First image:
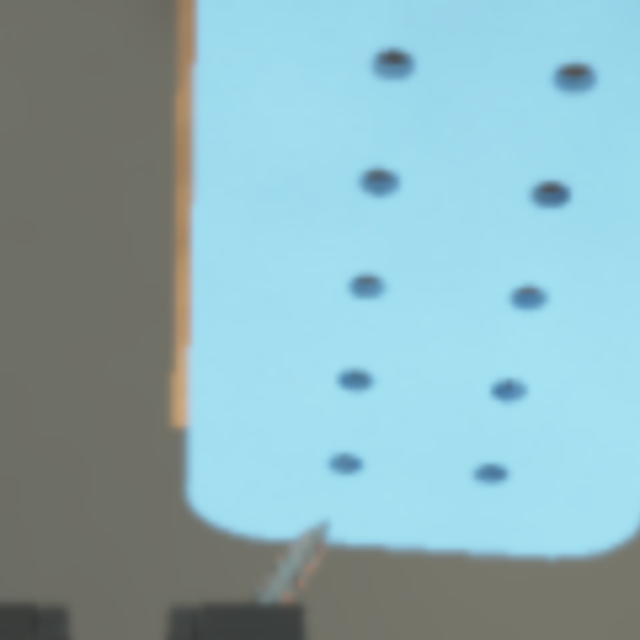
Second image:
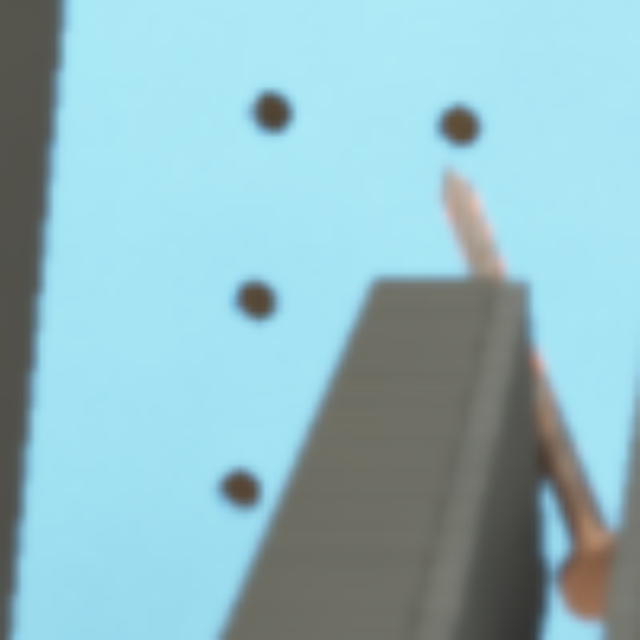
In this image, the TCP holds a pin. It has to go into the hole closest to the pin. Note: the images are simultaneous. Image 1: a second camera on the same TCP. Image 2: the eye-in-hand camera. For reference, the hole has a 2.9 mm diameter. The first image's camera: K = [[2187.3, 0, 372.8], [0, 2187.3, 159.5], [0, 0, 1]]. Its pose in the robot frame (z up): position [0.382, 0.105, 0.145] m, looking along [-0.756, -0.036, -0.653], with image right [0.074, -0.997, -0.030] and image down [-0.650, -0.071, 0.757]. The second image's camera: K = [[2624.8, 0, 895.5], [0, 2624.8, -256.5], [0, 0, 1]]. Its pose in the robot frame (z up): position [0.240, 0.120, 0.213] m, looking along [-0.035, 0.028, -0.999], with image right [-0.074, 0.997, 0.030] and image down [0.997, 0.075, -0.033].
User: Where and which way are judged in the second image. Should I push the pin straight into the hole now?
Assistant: Not yet. Swing the pin's rear end 18.9° left and 24.7° up in the image, pivoting on its tip. Shift the pin 0.2 cm left. Then push it straight in.
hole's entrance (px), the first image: [366, 287]
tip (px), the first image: [327, 520]
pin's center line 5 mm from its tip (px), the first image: [298, 560]
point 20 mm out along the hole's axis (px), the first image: [356, 533]
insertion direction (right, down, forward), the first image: [0.03, -0.76, 0.65]
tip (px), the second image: [446, 165]
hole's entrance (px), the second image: [458, 127]
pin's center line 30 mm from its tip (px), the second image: [583, 521]
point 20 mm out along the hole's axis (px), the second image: [408, 169]
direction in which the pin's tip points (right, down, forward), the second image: [-0.35, -0.39, 0.85]
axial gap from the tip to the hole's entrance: 1.9 cm
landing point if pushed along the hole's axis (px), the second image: [490, 125]
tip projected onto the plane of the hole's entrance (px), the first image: [339, 287]
